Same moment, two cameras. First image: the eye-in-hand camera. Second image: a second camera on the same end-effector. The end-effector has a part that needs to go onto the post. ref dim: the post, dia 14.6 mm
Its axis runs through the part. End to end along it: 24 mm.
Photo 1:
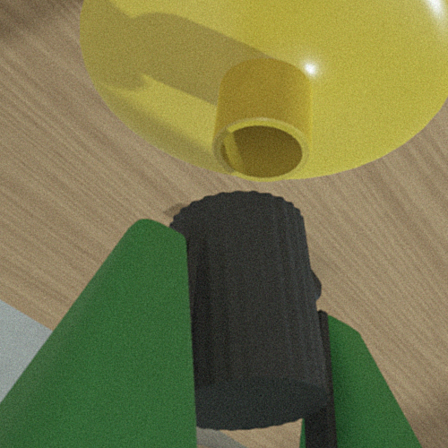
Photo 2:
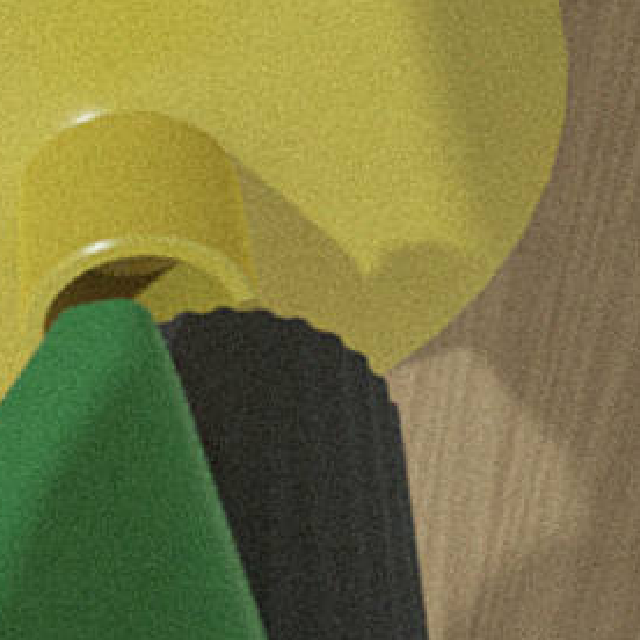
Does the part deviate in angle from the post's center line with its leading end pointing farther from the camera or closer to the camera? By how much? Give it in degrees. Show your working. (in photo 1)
If it were straight, the part would be seen about 57° from end-on
It's seen about 59° from end-on
Its tail end leans 59 - 57 = 2° farther from the camera, so its leading end points closer to the camera
Answer: Closer, 2 degrees
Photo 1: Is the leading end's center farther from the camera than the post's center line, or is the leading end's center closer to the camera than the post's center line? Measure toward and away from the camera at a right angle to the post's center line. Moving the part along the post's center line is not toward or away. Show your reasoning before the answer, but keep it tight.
Photo 1: leading end at (236, 228), post at (261, 152)
Photo 2: leading end at (231, 444), post at (141, 330)
Let g be the gap along the axis, d the offset away from photo 1's camera, and s the offset to the right in photo 1
s ≈ -2.6 mm
In photo 1 it looks 10.8 mm out along the axis: 0.77 g + 0.64 d + 0.01 s = 10.8
In photo 2 it looks 6.7 mm out along the axis: 0.69 g - 0.56 d - 0.47 s = 6.7
Solving: g = 11.0 mm, d = 3.7 mm
Answer: Farther
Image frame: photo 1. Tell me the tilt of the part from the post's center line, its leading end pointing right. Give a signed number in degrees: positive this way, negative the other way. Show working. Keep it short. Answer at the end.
Leading end at (236, 228)
20 mm back along its center line: (247, 370)
If it were straight, that would be at (223, 368)
The difference has a component of 24.5 px right
At about 8.26 px/mm, that's 24.5 / 8.26 = 3.0 mm
Its tail end leans asin(3.0 / 20) = 9° that way, so its leading end points left
Answer: -9
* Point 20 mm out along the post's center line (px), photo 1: (252, 274)
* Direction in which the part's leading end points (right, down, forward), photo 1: [-0.08, -0.78, 0.62]
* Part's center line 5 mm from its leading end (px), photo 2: (232, 506)
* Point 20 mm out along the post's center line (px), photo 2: (167, 597)
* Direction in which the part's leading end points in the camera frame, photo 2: [0.01, -0.53, 0.85]
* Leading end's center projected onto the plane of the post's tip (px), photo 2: (212, 309)
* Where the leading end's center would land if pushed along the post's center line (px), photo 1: (242, 166)
